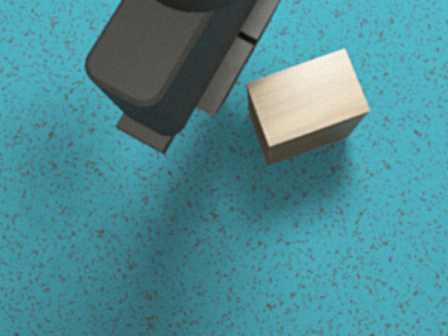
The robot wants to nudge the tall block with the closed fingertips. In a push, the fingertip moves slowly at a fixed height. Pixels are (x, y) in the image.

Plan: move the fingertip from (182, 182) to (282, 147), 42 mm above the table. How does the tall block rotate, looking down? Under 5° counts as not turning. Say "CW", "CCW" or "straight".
CCW
